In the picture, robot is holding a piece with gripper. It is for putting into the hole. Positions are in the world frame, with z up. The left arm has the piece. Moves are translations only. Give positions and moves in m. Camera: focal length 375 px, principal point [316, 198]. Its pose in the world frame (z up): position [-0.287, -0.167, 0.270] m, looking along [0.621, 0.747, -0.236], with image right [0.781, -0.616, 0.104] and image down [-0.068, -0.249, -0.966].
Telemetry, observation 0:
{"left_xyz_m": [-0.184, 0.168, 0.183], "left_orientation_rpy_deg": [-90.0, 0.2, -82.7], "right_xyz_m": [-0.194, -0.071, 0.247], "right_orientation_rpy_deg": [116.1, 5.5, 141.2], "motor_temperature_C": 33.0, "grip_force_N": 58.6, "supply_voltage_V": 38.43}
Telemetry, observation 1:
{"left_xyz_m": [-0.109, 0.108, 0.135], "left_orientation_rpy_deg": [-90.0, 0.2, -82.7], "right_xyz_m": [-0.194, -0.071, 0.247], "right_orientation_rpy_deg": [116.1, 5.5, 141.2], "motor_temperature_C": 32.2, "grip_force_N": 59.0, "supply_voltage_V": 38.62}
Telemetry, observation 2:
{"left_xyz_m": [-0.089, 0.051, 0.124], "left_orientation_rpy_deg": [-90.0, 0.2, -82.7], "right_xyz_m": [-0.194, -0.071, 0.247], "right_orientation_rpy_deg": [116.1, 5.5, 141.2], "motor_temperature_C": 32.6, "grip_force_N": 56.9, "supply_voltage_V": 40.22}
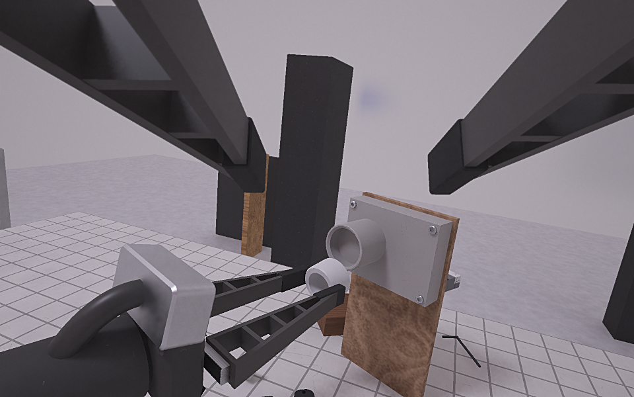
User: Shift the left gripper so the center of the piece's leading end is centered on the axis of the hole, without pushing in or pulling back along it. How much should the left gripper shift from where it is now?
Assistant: [0.000, 0.000, 0.025]
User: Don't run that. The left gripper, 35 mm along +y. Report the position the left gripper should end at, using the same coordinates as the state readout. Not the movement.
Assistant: [-0.089, 0.086, 0.124]
